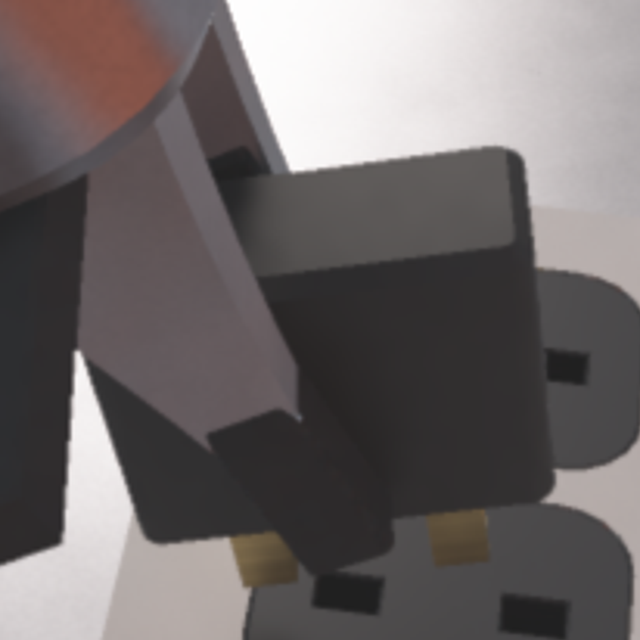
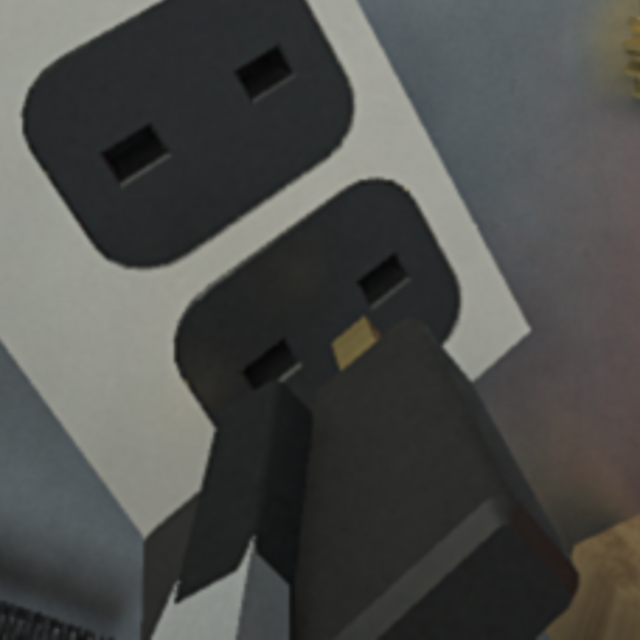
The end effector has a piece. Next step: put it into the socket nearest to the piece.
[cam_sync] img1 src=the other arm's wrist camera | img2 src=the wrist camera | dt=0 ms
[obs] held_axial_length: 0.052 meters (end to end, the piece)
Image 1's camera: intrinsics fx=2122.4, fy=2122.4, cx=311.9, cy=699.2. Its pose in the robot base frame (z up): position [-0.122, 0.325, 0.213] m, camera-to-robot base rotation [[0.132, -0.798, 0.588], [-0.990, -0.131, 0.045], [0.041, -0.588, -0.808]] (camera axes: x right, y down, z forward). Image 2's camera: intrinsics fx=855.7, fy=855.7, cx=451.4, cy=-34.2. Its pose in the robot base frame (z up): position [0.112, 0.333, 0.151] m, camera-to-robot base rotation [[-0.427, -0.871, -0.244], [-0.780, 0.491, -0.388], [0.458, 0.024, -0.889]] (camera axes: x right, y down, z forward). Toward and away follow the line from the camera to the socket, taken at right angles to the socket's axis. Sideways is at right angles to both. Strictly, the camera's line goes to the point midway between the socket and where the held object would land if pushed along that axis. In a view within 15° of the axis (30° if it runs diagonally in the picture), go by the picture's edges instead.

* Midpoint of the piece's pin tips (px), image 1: [366, 564]
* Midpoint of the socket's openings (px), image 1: [441, 604]
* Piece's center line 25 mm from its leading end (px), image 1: [334, 415]
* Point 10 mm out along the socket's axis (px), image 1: [449, 549]
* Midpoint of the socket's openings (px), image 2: [329, 322]
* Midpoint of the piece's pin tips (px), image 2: [297, 384]
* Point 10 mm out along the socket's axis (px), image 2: [351, 348]
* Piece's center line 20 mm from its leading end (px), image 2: [320, 477]
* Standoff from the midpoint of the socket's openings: 6.8 mm
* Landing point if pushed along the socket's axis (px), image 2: [284, 365]
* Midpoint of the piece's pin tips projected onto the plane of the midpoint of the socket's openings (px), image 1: [362, 601]

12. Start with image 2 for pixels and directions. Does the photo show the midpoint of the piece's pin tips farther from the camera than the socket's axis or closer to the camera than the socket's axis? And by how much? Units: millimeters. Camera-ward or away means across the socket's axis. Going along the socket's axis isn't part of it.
0.4 mm farther

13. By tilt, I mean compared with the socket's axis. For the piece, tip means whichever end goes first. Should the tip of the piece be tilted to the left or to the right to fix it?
The tip should be tilted to the left.

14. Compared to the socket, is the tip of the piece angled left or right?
Right.

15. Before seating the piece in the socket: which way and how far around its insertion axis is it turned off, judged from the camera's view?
counterclockwise 8.5°

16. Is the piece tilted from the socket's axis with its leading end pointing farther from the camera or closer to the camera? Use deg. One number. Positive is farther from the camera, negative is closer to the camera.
-1.4
